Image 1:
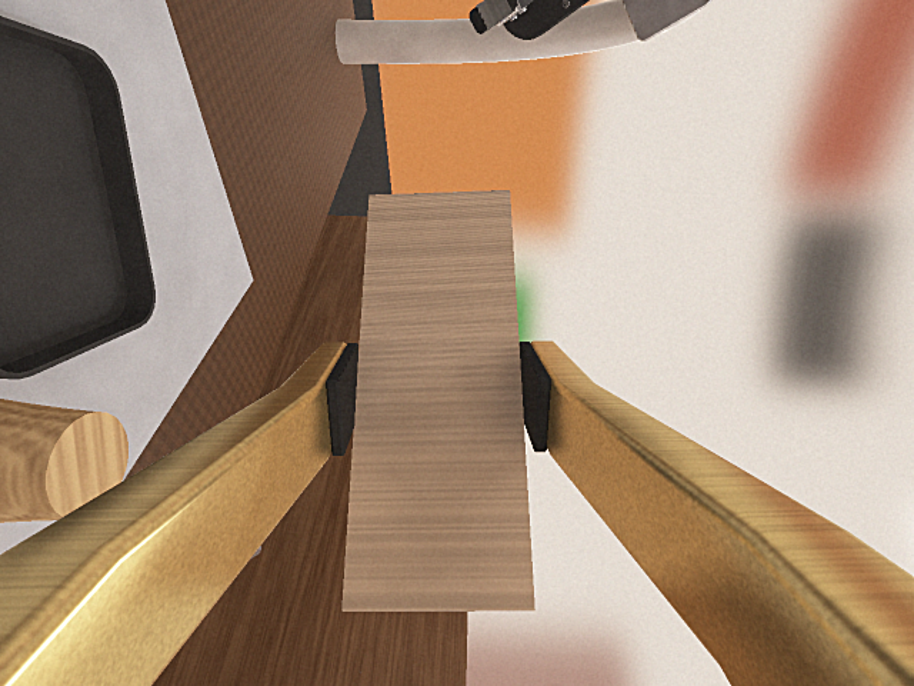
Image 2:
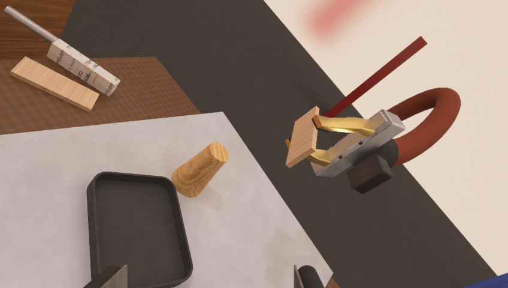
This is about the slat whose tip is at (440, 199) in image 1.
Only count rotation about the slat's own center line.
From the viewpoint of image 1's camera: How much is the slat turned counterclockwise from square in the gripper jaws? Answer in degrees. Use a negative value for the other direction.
+4
